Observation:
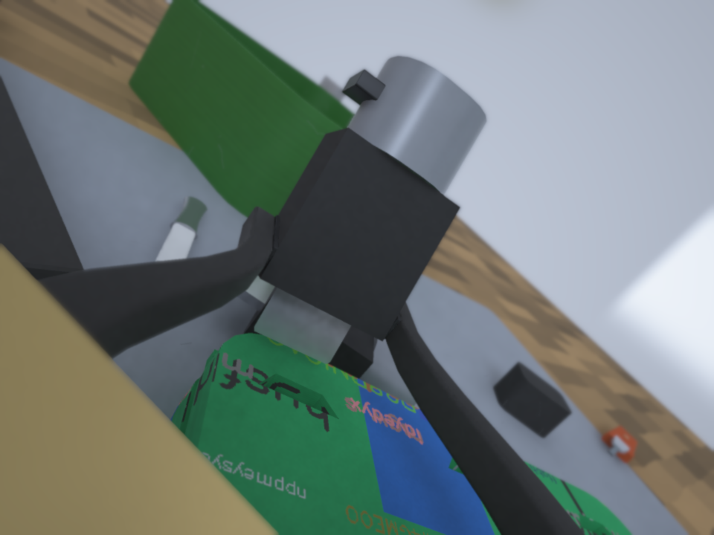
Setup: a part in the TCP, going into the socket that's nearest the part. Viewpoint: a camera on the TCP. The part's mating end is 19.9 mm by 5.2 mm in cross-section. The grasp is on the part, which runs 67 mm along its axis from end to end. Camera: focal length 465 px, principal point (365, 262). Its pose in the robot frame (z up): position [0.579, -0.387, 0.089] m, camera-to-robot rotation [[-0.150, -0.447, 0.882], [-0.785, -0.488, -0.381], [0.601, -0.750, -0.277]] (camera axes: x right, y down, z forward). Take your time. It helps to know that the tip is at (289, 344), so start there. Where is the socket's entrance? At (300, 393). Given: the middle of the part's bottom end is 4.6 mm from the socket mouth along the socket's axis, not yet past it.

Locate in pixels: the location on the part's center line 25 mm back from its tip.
(344, 250)

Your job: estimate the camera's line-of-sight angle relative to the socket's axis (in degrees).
56.9

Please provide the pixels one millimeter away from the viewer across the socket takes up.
2.6

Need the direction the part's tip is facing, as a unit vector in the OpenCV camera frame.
[-0.50, 0.86, 0.00]

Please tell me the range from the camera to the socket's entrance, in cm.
10.8 cm

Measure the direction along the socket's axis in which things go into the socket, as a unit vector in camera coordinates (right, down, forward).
[-0.60, 0.75, 0.28]

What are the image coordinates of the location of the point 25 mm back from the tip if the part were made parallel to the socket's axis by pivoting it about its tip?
(353, 263)

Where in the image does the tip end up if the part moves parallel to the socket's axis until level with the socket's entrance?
(278, 357)

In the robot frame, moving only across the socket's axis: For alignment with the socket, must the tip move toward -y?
Yes

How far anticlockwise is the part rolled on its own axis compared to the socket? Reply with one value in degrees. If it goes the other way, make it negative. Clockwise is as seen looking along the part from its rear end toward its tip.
0.0

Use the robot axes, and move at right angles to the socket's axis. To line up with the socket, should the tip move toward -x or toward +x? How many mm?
8.7 mm -x

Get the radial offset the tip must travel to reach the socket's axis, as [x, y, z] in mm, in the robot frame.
[-8.7, -5.7, 0.0]

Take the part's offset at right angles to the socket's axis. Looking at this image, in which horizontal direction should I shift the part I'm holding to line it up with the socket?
To the right.

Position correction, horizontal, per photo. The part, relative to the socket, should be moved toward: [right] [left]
Right

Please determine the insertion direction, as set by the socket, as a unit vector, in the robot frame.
[0.00, 0.00, -1.00]

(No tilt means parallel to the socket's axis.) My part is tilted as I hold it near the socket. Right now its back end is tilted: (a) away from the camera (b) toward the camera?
a

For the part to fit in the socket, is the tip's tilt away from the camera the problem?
No

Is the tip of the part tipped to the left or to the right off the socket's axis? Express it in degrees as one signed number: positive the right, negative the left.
8.9

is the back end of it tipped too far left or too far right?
left

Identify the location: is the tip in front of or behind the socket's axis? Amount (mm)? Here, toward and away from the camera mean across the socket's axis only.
5.5 mm behind

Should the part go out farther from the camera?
No
